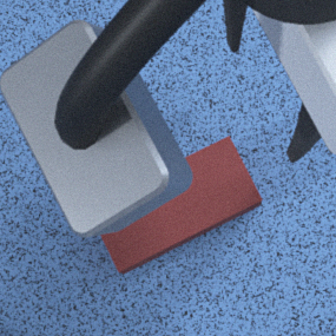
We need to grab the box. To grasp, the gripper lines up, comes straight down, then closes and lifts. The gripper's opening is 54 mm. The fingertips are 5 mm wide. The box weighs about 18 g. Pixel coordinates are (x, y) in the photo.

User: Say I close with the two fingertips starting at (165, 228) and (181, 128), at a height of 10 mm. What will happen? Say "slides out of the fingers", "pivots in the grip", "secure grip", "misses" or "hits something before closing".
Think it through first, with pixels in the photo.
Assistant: Way in: a finger hits the box at (159, 227).
Answer: hits something before closing
